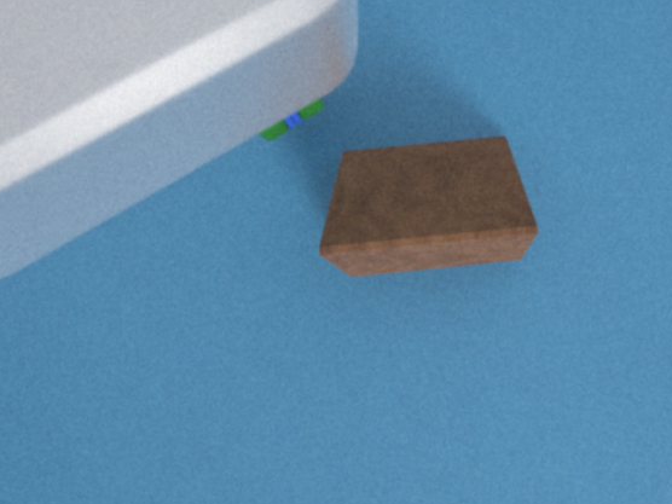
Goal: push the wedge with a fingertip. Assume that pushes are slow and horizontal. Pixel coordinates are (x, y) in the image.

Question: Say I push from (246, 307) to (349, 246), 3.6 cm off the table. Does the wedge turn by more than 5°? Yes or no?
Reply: No
